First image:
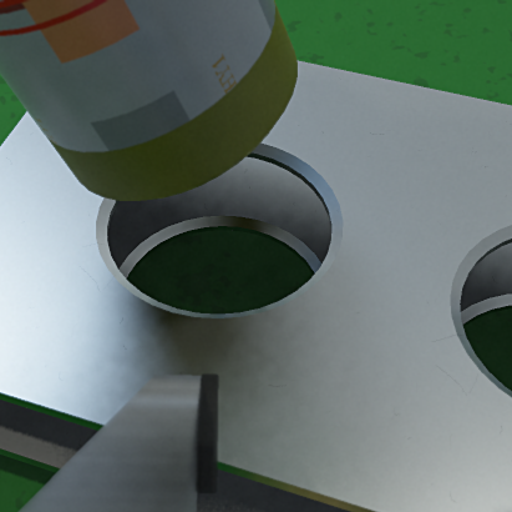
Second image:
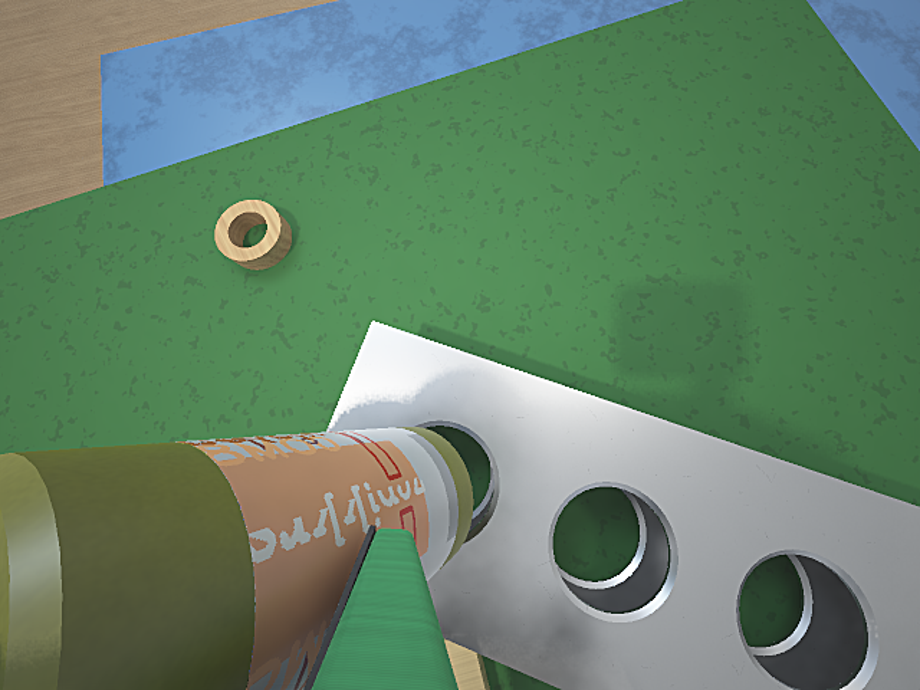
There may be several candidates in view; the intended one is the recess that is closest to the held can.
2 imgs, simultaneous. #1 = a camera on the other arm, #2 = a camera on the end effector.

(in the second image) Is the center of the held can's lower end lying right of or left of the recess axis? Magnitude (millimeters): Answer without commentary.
5.5 mm left
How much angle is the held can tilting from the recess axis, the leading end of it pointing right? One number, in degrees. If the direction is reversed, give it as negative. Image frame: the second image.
+22
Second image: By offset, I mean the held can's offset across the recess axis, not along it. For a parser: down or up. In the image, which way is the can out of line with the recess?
up
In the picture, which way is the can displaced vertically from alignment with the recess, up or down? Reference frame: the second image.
Up
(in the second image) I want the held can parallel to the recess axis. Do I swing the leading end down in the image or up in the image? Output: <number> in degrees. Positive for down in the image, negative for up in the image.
-1
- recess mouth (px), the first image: (219, 220)
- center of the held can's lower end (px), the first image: (184, 115)
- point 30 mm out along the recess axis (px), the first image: (215, 90)
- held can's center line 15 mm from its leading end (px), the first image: (144, 43)
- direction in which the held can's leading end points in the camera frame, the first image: [0.39, 0.54, 0.75]
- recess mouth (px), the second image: (439, 482)
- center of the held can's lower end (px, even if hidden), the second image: (414, 494)
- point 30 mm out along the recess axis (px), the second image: (429, 504)
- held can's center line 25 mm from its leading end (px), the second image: (362, 515)
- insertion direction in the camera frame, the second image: [0.04, 0.20, 0.98]
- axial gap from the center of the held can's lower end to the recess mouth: 23.7 mm
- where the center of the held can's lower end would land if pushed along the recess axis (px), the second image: (425, 478)
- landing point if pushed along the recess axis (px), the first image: (190, 215)
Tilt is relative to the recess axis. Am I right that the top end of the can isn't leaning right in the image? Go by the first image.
Yes
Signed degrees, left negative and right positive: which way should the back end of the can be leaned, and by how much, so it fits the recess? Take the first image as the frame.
+22°
